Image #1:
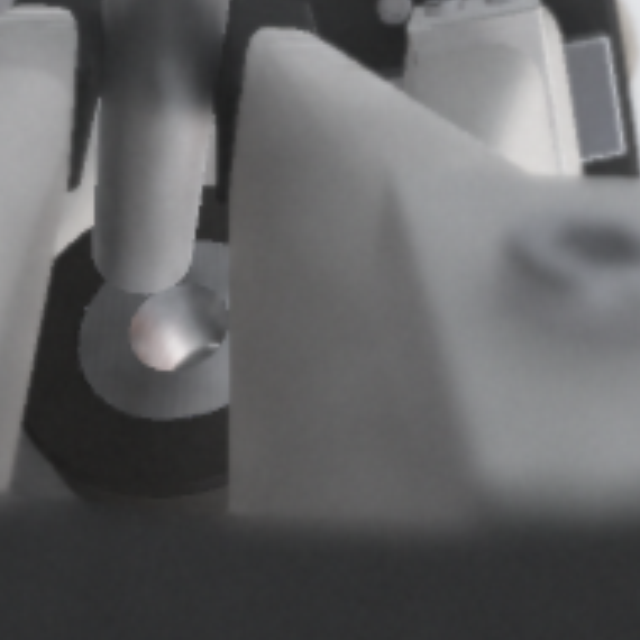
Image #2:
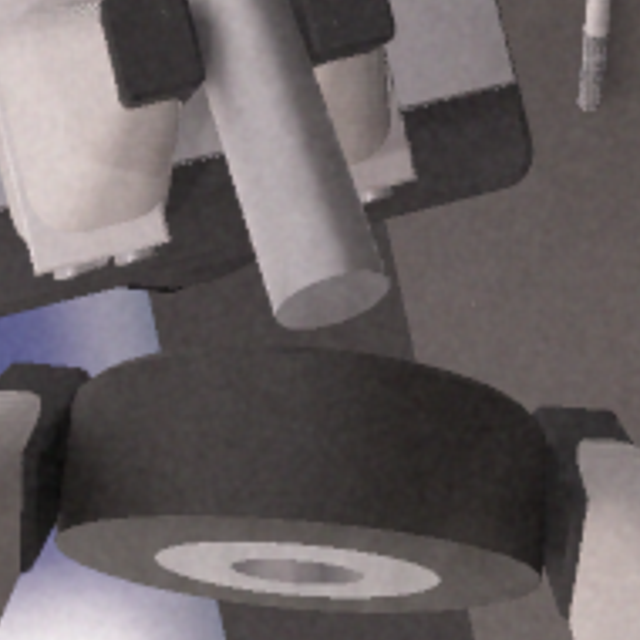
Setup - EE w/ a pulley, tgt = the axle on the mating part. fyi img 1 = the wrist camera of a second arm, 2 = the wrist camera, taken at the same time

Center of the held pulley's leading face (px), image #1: [179, 326]
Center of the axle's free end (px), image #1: [142, 251]
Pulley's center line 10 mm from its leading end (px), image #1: [208, 379]
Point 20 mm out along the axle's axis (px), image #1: [132, 356]
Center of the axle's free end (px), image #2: [332, 301]
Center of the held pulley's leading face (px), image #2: [309, 422]
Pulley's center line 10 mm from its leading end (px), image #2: [298, 556]
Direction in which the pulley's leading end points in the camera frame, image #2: [0.08, -0.91, 0.41]
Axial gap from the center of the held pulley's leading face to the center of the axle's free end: 7.6 mm
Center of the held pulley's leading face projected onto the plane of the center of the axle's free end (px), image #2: [280, 330]
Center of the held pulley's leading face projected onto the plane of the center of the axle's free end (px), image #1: [185, 284]
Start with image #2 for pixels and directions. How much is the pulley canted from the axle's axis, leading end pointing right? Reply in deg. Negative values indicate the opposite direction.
+21
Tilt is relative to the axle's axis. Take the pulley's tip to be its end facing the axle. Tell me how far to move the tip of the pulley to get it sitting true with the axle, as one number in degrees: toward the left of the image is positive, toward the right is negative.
21°
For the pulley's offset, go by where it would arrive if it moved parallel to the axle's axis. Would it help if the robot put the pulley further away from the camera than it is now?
No
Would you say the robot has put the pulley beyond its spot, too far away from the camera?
Yes
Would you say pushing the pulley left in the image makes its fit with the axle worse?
Yes
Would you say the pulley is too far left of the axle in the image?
Yes
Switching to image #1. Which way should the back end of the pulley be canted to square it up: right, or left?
It should be canted left.
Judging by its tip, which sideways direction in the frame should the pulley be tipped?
Right
